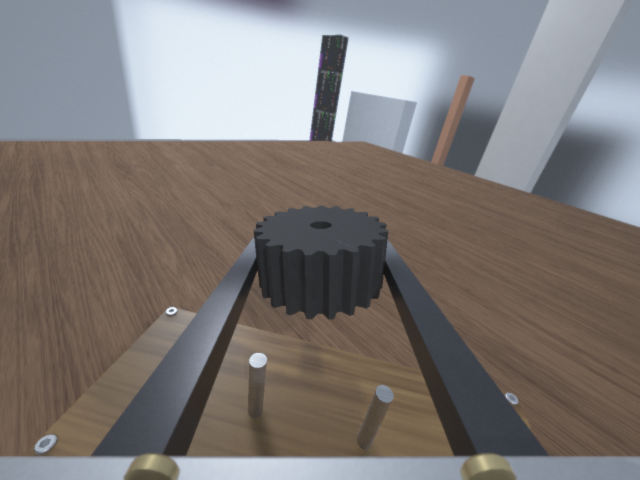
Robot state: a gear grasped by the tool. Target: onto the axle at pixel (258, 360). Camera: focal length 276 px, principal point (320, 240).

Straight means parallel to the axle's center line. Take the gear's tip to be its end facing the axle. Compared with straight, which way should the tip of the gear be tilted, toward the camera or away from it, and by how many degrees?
Away from the camera, 5°

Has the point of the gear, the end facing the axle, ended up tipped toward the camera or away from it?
Toward the camera

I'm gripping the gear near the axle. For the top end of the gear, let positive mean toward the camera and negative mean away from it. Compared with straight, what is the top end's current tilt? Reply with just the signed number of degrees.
-5

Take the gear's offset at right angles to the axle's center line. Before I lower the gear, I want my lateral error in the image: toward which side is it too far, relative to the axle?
The right.

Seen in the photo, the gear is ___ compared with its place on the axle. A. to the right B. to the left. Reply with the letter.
A

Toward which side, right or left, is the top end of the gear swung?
left

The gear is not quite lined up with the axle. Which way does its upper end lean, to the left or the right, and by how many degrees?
To the left, 8°

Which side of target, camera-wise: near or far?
Far.
